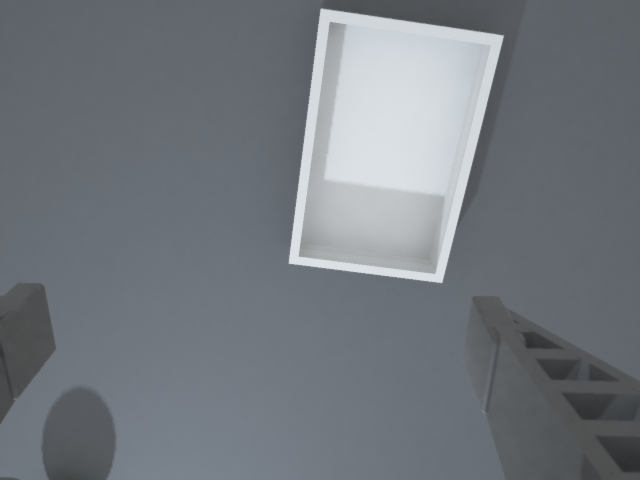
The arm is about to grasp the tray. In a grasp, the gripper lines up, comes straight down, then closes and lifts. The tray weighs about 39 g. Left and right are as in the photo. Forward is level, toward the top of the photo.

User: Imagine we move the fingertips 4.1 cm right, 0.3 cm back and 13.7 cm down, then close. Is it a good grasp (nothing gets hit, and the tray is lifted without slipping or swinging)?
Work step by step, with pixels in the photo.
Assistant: Open fingertips: (292, 156) and (488, 162)
Their height above the table: 1.3 cm
Way in: clear.
The fingers overlap it by 0.5 cm from their tips.
Width at the pads: 7.2 cm
Once gripped, the pads press on it about 5° from head-on.
Weight: about 39 g
Center of mass: (384, 151), 0.4 cm horizontally from the middle of where it's gripped
The pads can hold that.
Answer: Yes
